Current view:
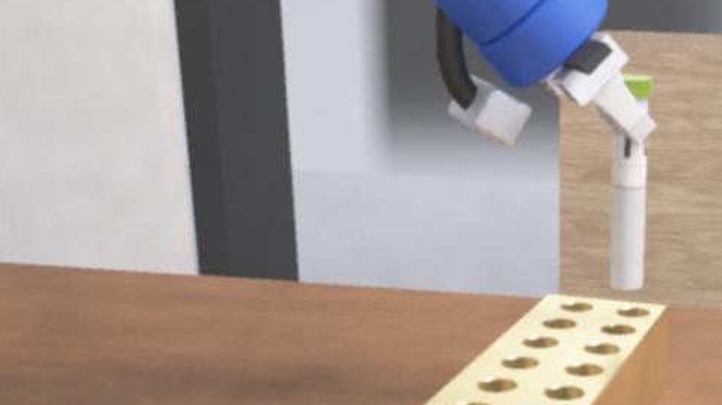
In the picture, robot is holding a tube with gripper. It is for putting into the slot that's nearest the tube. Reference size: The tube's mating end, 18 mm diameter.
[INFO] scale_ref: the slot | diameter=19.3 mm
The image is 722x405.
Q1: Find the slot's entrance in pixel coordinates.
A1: (618, 329)
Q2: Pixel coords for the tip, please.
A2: (626, 286)
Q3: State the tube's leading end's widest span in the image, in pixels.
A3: 29 px
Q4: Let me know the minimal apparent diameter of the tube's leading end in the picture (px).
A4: 8 px
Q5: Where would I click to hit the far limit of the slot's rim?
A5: (618, 324)
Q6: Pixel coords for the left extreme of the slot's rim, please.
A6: (600, 329)
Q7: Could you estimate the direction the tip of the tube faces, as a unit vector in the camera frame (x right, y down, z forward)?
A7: [-0.02, 0.94, 0.33]
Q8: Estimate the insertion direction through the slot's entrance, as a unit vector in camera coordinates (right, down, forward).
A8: [-0.02, 0.94, 0.33]
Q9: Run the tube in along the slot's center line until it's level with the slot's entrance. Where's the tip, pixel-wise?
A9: (625, 325)
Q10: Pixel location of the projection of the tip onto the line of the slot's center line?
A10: (618, 290)
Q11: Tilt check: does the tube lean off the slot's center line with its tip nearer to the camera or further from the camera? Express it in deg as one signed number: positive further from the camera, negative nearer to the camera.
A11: 0
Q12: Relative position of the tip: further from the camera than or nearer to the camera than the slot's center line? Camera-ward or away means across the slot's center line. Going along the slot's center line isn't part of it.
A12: further
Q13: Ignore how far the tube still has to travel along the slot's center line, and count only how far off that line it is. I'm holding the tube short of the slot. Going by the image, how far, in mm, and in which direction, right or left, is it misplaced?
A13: 4 mm, right
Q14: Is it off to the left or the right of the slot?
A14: right
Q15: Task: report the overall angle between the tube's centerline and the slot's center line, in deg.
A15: 0°
